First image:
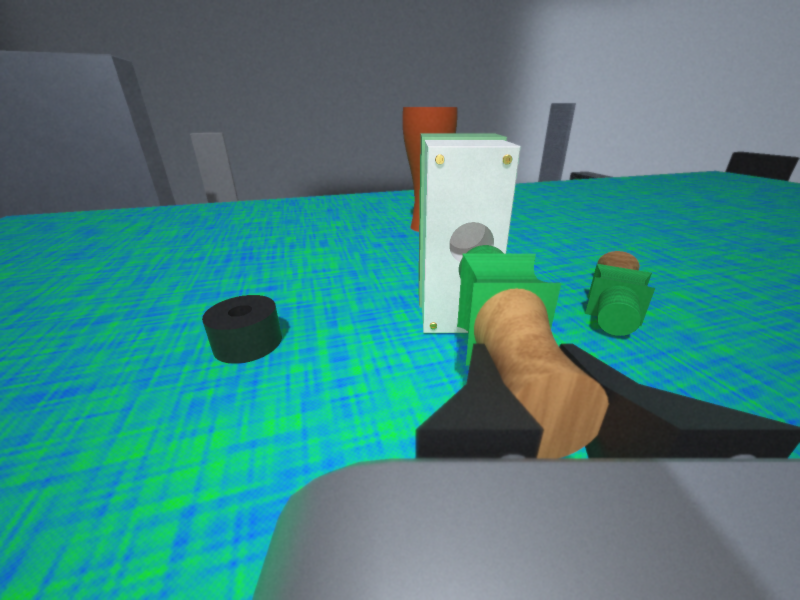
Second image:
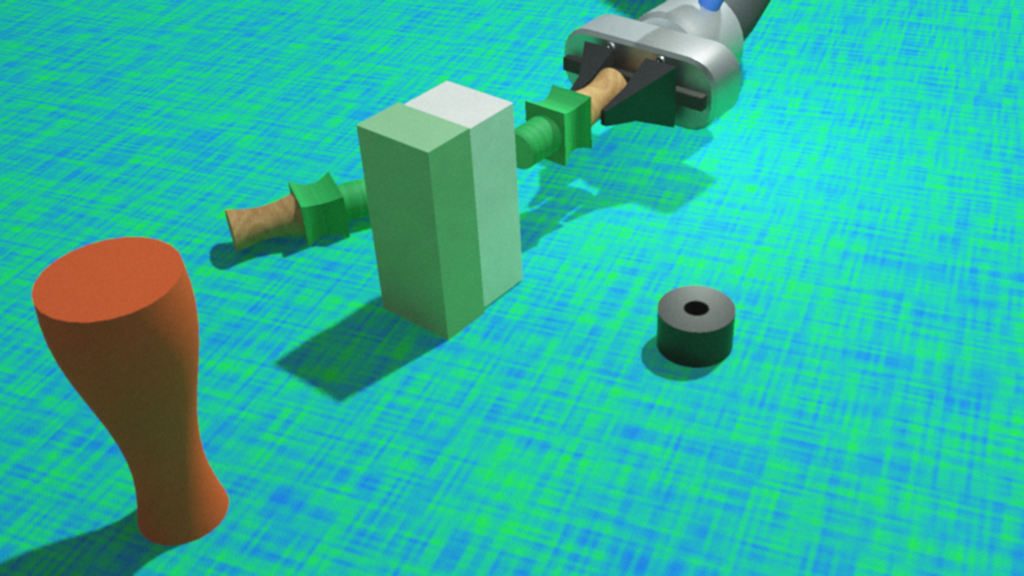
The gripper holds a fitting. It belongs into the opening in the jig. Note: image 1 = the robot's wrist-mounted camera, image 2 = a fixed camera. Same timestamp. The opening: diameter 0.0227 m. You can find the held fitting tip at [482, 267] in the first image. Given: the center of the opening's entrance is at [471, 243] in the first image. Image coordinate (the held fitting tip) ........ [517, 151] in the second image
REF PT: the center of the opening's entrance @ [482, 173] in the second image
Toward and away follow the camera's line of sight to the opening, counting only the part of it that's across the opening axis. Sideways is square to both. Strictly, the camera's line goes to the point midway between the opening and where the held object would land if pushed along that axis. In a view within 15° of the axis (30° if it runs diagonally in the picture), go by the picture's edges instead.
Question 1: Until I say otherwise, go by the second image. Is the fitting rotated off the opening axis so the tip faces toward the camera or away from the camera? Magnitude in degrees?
0°
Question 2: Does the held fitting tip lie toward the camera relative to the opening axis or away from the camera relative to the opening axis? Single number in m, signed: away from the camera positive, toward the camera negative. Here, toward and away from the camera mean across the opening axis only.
0.0006
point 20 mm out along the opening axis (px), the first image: [478, 259]
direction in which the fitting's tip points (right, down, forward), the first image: [0.00, -0.46, 0.89]
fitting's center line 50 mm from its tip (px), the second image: [575, 114]
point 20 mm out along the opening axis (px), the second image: [507, 157]
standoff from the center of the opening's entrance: 0.0282 m
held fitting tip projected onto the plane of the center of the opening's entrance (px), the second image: [481, 174]
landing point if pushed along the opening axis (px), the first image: [472, 244]
